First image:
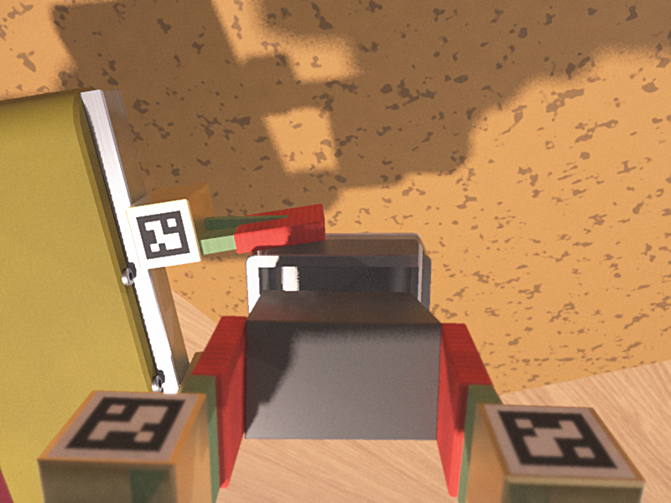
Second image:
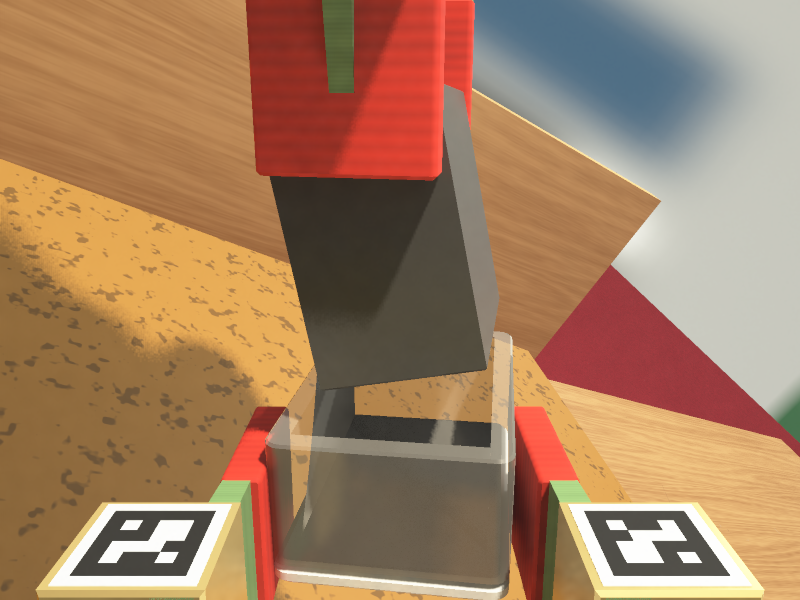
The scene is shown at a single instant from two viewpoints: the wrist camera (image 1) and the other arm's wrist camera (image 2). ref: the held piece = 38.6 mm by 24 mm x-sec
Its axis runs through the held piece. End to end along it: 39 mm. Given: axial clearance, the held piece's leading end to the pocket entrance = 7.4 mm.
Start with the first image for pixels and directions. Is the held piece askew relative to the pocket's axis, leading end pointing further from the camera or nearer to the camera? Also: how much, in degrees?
Further, 12°

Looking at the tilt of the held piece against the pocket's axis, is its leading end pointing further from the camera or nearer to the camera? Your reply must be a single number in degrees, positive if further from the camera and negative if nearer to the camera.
12
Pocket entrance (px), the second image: (408, 377)

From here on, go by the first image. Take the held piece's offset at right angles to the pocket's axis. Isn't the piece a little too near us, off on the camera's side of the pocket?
No

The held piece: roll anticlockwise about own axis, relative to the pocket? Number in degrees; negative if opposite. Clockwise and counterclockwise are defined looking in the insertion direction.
-2

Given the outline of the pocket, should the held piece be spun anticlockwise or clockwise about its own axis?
Anticlockwise
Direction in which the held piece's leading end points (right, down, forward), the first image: [-0.03, -0.09, 1.00]
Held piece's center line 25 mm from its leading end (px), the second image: (392, 189)
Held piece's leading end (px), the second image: (422, 339)
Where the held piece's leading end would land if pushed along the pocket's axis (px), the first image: (336, 324)
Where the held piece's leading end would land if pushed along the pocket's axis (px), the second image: (422, 380)
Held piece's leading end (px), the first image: (335, 335)

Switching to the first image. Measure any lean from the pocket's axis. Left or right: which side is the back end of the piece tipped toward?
Right
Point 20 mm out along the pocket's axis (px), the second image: (408, 264)
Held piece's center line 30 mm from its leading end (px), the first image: (340, 369)
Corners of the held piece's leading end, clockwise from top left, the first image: (263, 289), (410, 292), (407, 381), (262, 379)
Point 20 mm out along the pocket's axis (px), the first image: (336, 349)
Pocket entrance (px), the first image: (338, 316)
